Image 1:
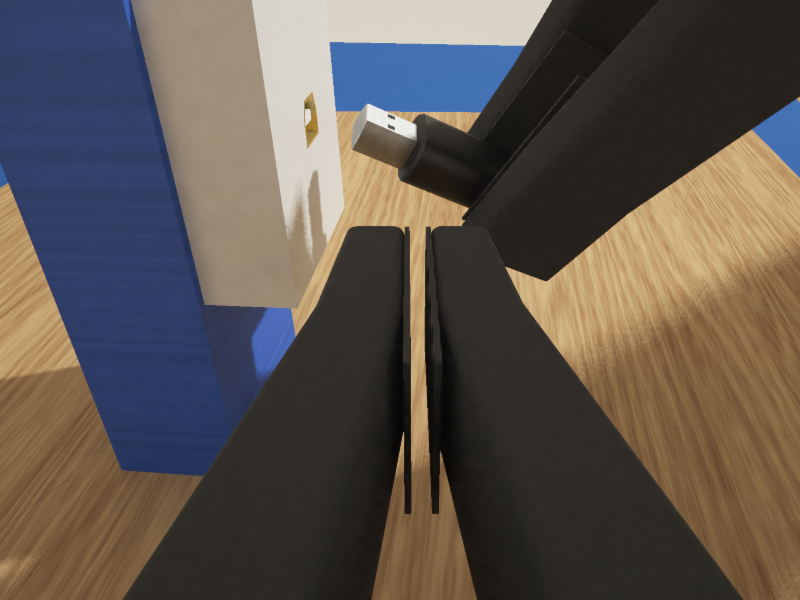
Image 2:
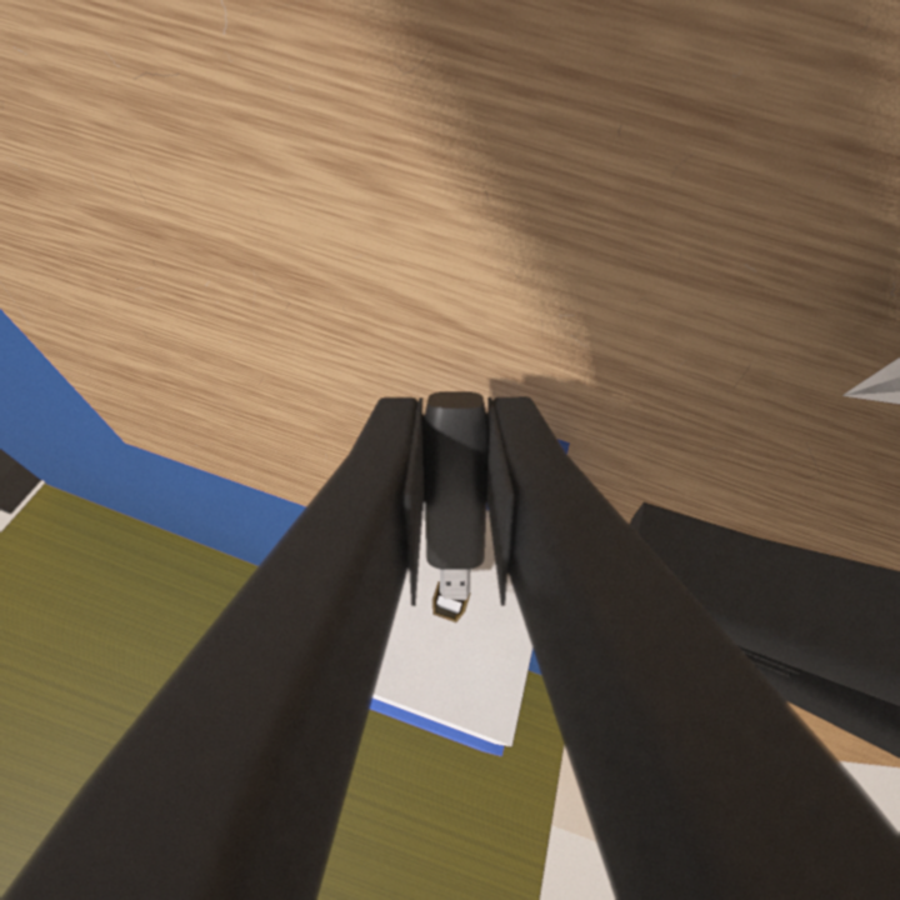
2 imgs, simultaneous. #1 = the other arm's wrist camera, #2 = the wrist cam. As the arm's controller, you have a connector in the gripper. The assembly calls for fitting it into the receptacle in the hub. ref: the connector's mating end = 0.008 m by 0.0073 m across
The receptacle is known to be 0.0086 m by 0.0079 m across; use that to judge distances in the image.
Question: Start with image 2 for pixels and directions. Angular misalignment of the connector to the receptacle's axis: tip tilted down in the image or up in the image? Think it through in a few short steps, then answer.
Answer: Tip at (455, 589)
50 mm back along its center line: (455, 416)
If it were straight, that would be at (490, 517)
The difference has a component of 118.5 px up in the image
At about 4.52 px/mm, that's 118.5 / 4.52 = 26.2 mm
Its rear end leans asin(26.2 / 50) = 32° that way, so its tip points down in the image
Answer: down
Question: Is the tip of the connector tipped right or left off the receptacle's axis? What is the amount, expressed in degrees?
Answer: right, 6°
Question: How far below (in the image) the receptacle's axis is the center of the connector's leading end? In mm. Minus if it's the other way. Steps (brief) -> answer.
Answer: Tip at (455, 589), receptacle at (449, 602)
Gap along the axis ≈ 10.1 mm
Pushed straight in, it lands at (450, 598)
Its miss has a component of 3.8 px up in the image
Scale that way ≈ 3.64 px/mm
Offset = 3.8 / 3.64 = 1.0 mm
Answer: -1.0
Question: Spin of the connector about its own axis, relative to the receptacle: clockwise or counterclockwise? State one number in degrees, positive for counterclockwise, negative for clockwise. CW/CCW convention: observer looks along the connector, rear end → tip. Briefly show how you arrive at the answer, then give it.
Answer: Across its tip, its midline runs from (440, 590) to (470, 589)
Matched to the receptacle, that would run from (440, 586) to (469, 593)
So it's rolled about 16° counterclockwise
Answer: 16
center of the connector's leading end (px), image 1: (358, 124)
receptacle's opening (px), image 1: (310, 118)
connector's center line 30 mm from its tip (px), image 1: (480, 176)
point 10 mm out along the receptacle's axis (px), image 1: (357, 119)
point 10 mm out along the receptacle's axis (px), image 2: (453, 594)
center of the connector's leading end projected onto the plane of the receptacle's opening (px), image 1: (311, 124)
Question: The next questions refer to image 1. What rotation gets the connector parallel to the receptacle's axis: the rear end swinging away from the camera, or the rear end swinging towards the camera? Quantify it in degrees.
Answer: towards, 25°
